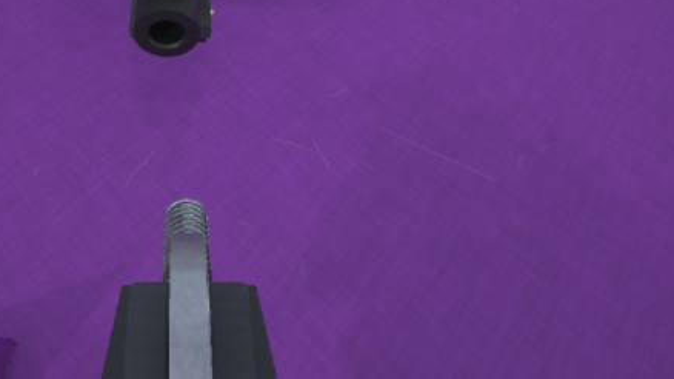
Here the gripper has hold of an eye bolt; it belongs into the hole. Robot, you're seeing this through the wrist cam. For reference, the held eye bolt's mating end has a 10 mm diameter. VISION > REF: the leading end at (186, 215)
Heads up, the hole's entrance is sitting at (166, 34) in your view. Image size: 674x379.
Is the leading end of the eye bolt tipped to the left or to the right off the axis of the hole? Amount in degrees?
0 deg
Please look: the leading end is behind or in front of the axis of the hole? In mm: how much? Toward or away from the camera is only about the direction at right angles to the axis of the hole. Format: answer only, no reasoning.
behind, 9.0 mm
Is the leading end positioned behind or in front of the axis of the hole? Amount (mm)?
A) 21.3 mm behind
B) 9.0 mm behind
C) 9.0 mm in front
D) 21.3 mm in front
B
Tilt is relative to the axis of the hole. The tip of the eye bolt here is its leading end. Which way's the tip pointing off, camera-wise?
Away from the camera.
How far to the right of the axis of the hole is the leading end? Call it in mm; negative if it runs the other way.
5.9
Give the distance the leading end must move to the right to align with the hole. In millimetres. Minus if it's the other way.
-5.9
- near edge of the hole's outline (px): (166, 21)
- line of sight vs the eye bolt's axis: 42 deg
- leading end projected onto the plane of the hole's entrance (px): (186, 55)
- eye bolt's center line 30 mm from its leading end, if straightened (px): (185, 377)
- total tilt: 22 deg
